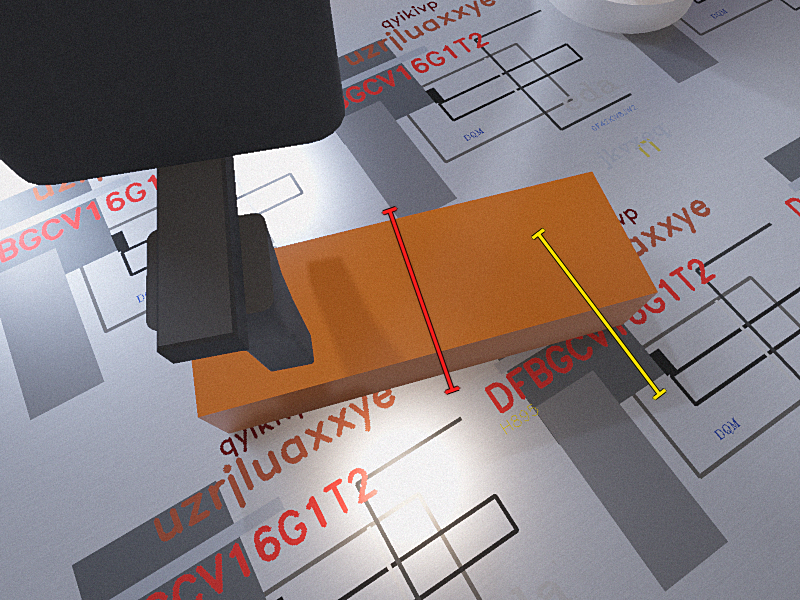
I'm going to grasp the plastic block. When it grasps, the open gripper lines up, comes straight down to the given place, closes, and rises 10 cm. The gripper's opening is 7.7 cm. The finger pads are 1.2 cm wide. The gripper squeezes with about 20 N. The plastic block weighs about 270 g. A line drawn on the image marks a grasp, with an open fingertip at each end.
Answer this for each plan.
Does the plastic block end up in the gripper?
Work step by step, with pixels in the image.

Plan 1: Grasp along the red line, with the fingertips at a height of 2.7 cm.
Open fingertips: (389, 210) and (452, 390)
Way in: clear.
The fingers overlap it by 0.5 cm from their tips.
Width at the pads: 5.6 cm
Once gripped, the pads press on it head-on.
Weight: about 270 g
Center of mass: (415, 298), 0.0 cm horizontally from the middle of where it's gripped
The pads can hold that.
Answer: Yes.
